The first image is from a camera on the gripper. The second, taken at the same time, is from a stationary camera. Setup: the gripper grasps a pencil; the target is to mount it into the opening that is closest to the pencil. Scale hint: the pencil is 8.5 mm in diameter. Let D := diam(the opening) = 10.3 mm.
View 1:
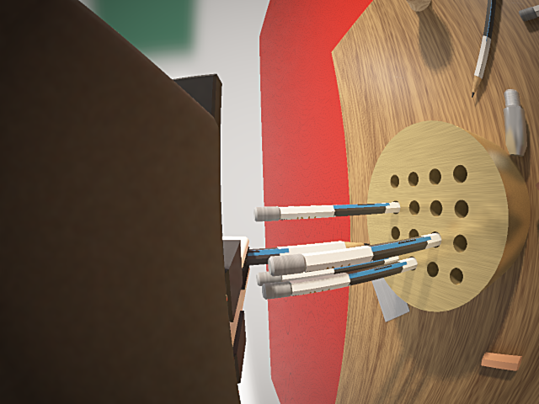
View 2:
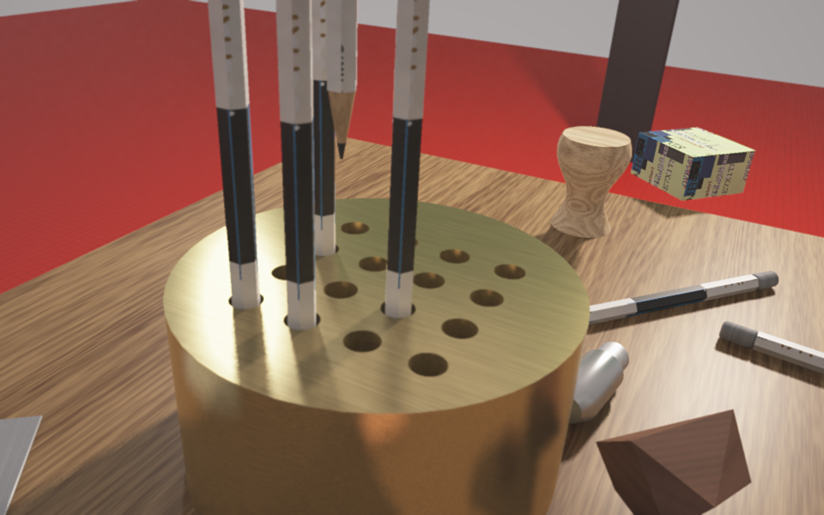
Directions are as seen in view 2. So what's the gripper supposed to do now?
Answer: It's lined up and straight, so push it straight in.
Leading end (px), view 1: (369, 244)
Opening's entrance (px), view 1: (413, 236)
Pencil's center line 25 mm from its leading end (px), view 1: (332, 249)
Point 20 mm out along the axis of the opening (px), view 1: (394, 239)
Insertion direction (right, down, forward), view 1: [0.98, -0.03, 0.21]
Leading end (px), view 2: (341, 158)
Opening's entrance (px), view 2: (340, 289)
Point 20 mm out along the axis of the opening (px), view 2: (341, 229)
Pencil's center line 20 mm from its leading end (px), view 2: (341, 84)
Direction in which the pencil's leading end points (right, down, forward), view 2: [-0.05, 0.89, 0.46]
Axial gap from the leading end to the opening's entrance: 41.1 mm
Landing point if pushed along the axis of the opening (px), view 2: (340, 290)
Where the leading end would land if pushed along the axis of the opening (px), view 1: (414, 236)
